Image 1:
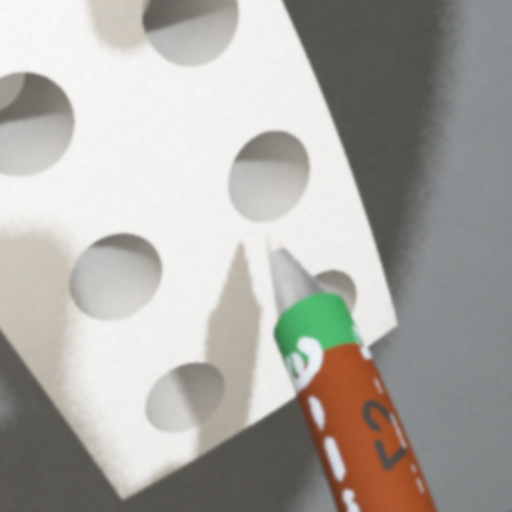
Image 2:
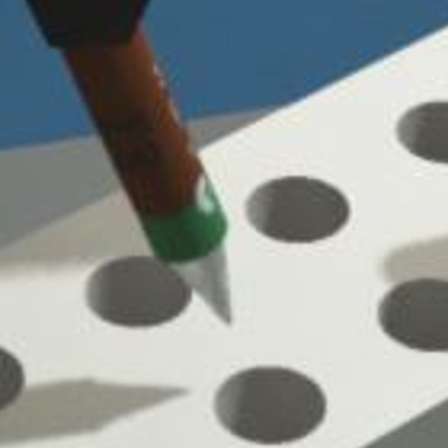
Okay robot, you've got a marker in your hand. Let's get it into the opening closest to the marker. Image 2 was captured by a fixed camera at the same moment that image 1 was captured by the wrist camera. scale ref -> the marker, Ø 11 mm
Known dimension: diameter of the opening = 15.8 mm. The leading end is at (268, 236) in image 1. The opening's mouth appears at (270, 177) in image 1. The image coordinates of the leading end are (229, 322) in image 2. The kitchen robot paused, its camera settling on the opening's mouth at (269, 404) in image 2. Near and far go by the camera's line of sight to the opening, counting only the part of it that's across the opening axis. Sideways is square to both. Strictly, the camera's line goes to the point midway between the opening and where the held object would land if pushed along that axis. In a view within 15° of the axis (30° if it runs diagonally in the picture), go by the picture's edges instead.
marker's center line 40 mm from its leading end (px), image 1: (372, 471)
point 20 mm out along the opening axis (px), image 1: (335, 226)
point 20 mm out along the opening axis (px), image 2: (271, 296)
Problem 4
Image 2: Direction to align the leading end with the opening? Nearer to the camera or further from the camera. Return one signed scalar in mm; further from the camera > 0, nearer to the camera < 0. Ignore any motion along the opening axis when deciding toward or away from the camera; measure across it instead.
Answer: -4.6
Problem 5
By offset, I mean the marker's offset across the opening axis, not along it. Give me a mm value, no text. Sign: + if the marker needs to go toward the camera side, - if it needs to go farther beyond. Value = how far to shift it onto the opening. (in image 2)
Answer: 4.6
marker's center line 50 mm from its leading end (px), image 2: (105, 48)
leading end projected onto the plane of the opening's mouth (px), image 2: (228, 380)
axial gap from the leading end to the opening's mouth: 10.9 mm
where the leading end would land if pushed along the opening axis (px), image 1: (237, 208)
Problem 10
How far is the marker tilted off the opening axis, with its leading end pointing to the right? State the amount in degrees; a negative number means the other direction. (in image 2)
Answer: 19
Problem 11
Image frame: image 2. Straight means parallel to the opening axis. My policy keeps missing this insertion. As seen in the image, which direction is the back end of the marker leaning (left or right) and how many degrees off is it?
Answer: Left, 19 degrees
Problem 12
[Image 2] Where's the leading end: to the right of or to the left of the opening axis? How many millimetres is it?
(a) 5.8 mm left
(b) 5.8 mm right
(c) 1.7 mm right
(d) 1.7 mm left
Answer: a
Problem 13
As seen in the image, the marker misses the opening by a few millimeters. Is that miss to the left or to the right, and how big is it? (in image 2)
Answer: To the left, 5.8 mm
